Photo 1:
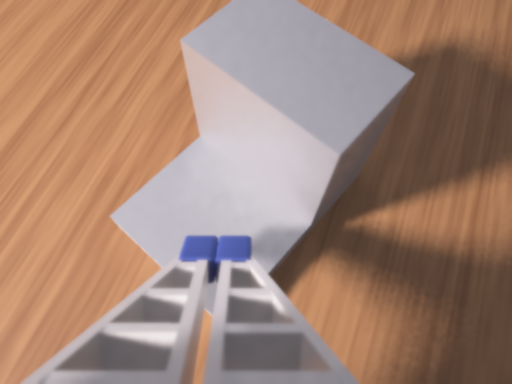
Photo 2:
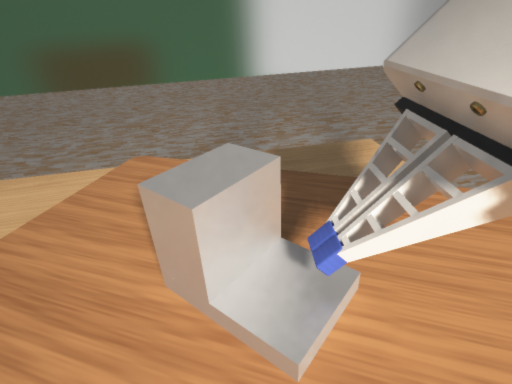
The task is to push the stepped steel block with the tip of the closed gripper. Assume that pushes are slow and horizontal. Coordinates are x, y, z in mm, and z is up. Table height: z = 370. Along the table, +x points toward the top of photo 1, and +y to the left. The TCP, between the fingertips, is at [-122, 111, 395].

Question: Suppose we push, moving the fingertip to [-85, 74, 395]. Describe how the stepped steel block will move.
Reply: It slides, and turns counterclockwise by about 35° (seen from above).

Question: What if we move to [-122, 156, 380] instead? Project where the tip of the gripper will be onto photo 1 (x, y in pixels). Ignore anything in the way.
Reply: [95, 258]

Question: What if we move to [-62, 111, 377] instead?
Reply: [227, 123]
